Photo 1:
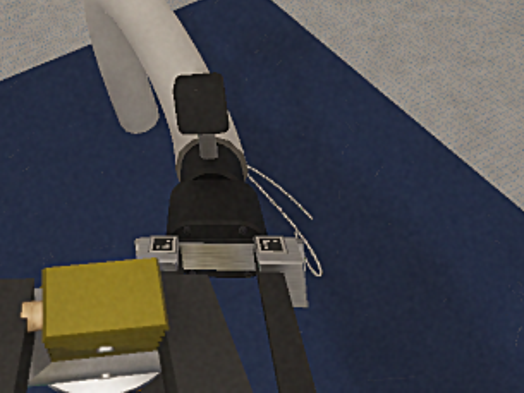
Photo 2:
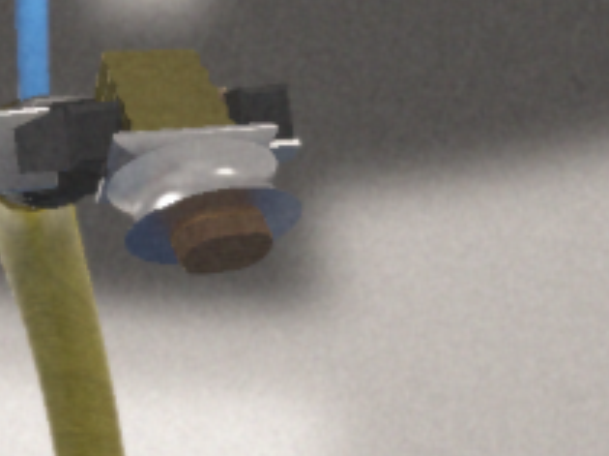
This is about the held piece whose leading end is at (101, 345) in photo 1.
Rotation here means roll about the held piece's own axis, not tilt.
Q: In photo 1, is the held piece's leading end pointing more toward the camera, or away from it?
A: away

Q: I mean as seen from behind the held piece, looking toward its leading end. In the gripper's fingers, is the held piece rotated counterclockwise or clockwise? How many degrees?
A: counterclockwise, 4°
